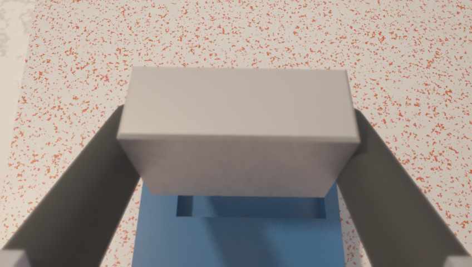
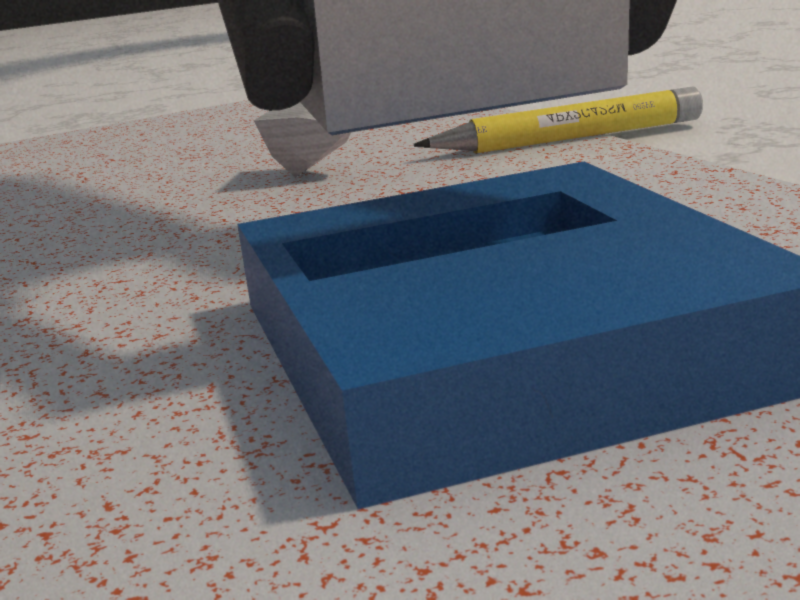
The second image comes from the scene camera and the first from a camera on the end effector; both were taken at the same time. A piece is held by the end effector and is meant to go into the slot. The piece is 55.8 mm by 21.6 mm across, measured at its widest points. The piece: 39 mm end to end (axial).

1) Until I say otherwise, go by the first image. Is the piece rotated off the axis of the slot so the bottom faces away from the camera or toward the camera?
toward

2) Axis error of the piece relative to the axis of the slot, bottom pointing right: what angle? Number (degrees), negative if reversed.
1

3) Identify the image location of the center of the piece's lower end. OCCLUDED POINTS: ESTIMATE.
(238, 166)

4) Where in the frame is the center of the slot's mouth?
(251, 186)

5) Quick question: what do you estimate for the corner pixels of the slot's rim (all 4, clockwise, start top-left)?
(181, 157), (320, 159), (326, 218), (175, 216)

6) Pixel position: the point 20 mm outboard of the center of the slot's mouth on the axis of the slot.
(253, 171)

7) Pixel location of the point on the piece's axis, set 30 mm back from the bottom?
(239, 119)

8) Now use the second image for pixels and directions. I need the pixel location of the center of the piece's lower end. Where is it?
(461, 98)

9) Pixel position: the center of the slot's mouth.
(446, 232)

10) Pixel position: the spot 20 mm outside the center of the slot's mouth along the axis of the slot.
(436, 128)

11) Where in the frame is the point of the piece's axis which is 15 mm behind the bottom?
(457, 15)

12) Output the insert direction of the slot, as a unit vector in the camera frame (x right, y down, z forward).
[0.10, 0.93, 0.35]

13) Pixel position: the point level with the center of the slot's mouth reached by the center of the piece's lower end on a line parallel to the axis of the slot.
(471, 227)

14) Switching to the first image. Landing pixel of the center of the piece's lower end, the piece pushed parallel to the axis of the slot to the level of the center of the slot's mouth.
(238, 186)

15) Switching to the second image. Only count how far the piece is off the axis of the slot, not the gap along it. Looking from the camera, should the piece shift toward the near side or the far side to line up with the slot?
Near side

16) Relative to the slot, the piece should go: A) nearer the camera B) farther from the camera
A
